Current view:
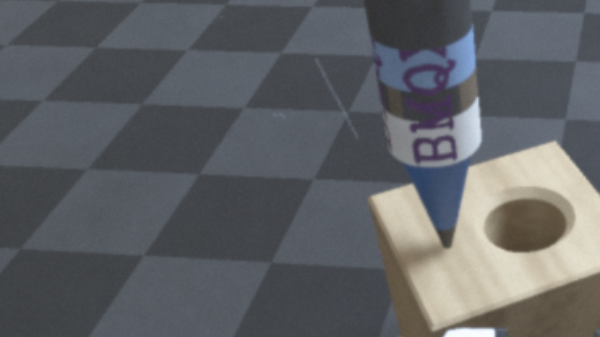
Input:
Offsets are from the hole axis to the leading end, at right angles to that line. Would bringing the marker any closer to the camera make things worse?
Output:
Yes
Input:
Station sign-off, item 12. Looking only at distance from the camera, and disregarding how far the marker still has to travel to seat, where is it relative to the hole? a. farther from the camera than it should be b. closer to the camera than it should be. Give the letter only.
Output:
b
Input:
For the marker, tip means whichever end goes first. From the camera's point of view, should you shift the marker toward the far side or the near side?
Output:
The far side
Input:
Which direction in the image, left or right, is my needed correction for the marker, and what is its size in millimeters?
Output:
Right, 14.3 mm
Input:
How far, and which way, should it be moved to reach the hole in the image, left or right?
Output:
14.3 mm right
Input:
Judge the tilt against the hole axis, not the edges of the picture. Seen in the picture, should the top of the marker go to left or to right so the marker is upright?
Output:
left
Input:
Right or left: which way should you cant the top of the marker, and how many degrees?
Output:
Left, 2 degrees
